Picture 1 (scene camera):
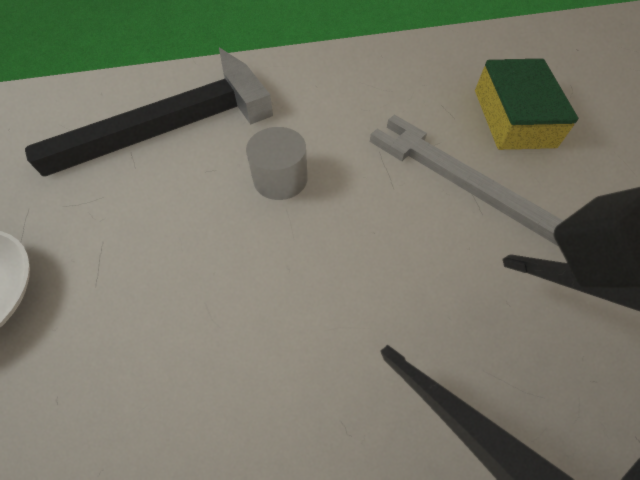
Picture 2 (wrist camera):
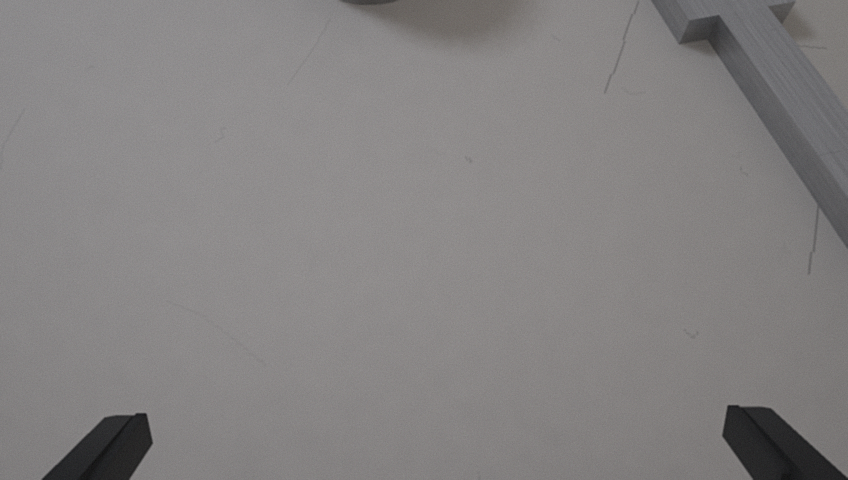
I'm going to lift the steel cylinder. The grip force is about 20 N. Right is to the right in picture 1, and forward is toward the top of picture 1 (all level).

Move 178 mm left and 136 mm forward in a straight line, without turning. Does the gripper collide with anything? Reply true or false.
true
